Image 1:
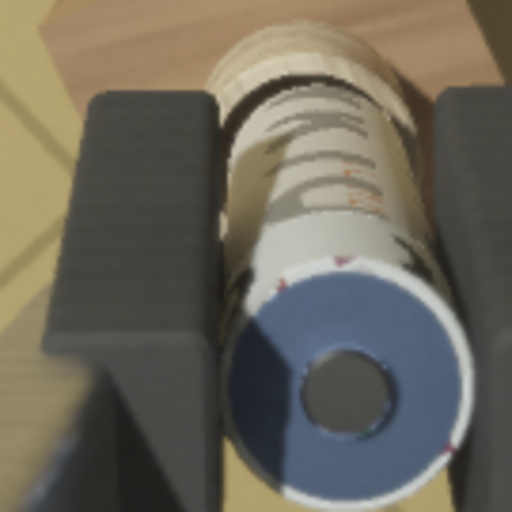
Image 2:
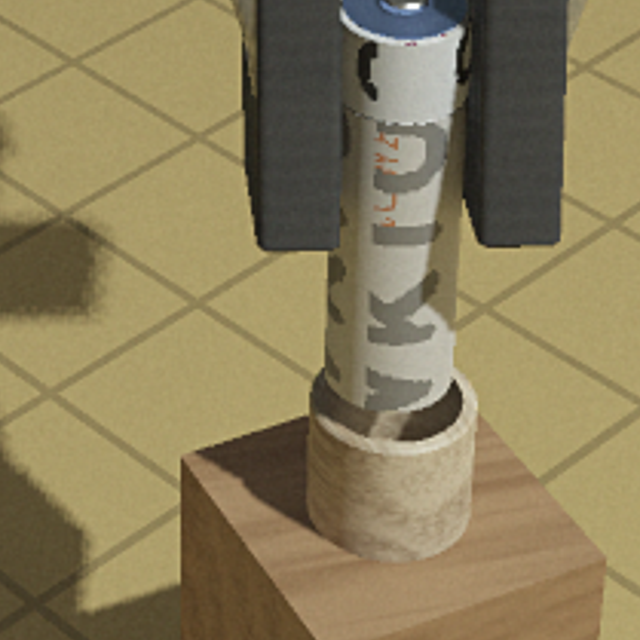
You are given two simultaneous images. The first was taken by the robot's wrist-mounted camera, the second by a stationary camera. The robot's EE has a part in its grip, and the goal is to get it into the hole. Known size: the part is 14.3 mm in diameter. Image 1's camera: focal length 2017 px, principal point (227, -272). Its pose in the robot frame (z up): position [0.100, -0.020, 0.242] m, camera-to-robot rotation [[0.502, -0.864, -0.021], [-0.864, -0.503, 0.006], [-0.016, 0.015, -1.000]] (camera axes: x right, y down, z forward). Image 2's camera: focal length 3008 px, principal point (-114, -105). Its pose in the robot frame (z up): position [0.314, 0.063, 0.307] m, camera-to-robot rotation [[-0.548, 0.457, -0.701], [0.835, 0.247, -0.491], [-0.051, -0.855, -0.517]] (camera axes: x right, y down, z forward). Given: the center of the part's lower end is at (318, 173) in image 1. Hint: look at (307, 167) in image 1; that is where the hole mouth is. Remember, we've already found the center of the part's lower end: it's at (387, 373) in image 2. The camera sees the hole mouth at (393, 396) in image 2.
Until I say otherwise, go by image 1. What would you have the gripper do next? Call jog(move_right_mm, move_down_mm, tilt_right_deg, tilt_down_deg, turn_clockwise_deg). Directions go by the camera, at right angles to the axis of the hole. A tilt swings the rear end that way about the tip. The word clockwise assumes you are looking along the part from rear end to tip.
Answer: jog(-0.8, 0.5, 0, 0, 0)
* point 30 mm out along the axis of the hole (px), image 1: (318, 272)
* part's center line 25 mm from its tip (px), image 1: (329, 260)
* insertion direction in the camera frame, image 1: [0.02, -0.02, 1.00]
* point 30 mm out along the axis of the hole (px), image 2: (403, 184)
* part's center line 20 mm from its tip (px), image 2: (394, 232)
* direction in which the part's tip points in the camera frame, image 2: [0.05, 0.85, 0.52]
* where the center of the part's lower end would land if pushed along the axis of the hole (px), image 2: (386, 399)
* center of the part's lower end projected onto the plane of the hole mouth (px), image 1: (317, 161)
